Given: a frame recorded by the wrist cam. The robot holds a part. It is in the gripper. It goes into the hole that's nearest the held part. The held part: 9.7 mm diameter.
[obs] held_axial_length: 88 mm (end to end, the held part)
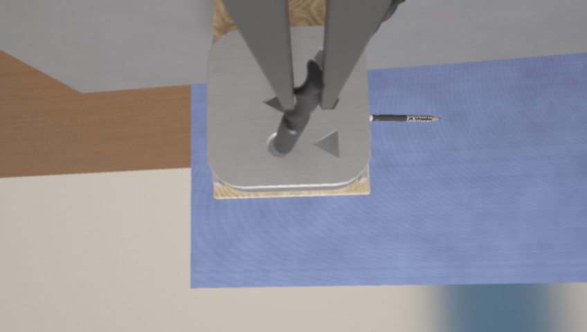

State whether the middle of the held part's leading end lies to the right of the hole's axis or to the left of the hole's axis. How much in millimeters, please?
2.6 mm right

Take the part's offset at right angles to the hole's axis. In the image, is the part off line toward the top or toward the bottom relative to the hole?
Toward the bottom

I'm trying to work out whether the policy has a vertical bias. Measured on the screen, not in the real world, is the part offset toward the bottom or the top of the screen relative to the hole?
Bottom

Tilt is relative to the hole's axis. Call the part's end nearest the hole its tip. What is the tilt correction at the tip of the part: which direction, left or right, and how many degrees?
Right, 8.9°
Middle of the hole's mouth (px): (279,145)
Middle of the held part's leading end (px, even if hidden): (283,144)
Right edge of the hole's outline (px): (291,145)
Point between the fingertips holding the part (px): (307,97)
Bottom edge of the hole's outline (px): (279,156)
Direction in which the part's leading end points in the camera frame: [-0.12, 0.17, 0.98]

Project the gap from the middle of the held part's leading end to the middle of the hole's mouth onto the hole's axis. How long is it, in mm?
Hard to tell from nearly end-on: about 0 to 24 mm. A side view would settle it.
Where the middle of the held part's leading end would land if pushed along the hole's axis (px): (284,148)
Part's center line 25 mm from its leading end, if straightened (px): (280,131)
